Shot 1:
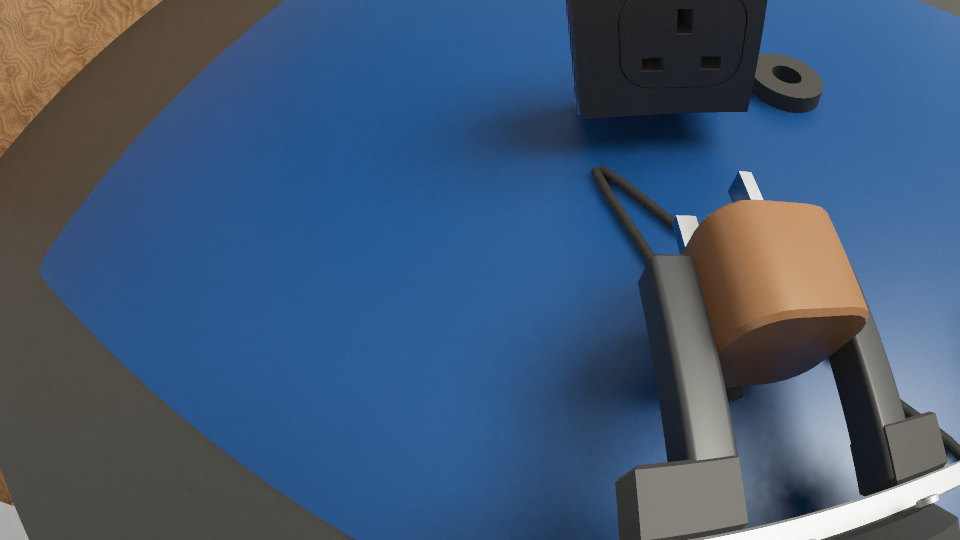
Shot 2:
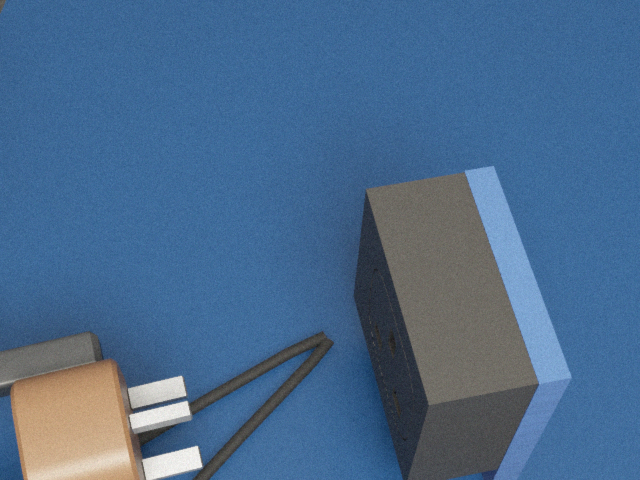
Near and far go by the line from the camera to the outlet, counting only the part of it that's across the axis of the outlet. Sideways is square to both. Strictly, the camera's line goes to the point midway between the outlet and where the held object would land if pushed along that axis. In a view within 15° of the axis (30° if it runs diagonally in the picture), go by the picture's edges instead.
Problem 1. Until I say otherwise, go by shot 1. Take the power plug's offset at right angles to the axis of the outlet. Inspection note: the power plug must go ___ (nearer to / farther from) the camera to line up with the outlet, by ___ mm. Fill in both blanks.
Nearer to, 14.5 mm
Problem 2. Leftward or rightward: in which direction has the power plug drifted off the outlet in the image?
Leftward
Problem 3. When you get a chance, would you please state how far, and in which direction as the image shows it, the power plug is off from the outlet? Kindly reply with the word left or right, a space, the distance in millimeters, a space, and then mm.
left 7.0 mm
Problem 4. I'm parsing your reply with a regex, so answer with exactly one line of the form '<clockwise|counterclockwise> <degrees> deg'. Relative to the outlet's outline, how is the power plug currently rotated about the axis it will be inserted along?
clockwise 11 deg
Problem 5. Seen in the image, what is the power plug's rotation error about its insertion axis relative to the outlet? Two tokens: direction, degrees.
clockwise 11
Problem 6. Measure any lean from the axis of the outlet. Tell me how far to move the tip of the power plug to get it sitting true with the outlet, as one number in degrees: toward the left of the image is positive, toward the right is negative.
-2°
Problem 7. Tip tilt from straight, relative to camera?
2° toward the camera.
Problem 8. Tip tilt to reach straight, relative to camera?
2° away from the camera.
